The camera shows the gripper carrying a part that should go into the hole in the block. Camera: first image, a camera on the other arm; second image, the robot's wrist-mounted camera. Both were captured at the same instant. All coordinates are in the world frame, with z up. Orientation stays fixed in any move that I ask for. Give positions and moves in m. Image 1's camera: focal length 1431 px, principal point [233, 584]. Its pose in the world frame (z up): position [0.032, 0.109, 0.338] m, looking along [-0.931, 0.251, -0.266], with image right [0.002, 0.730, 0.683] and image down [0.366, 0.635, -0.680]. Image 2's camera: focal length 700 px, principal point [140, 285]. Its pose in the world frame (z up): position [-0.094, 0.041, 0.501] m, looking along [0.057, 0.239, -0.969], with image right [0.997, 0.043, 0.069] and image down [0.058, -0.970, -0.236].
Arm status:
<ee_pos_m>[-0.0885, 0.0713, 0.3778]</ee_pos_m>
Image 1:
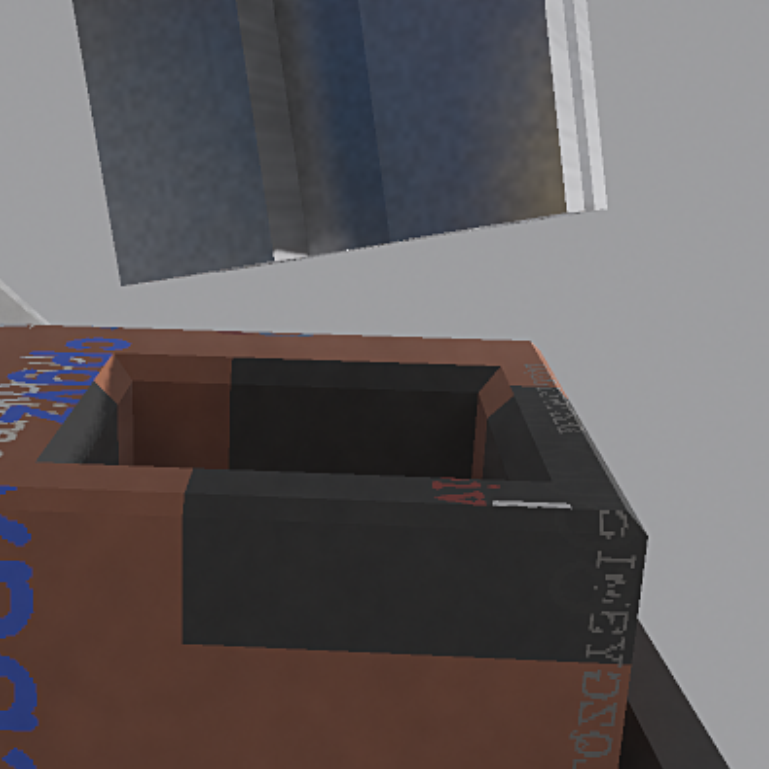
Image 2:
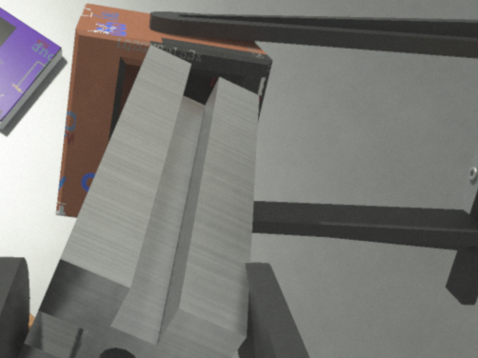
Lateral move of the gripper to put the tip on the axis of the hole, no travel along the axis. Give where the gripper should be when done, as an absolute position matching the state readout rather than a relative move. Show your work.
Now at [-0.0885, 0.0713, 0.3778]
Move by [-0.0009, -0.0043, -0.0039]
x: -0.0885 - 0.0009 = -0.0894
y: 0.0713 - 0.0043 = 0.0670
z: 0.3778 - 0.0039 = 0.3739
So: [-0.0894, 0.0670, 0.3739]

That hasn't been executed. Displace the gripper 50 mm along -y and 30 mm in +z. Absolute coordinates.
[-0.0885, 0.0213, 0.4078]
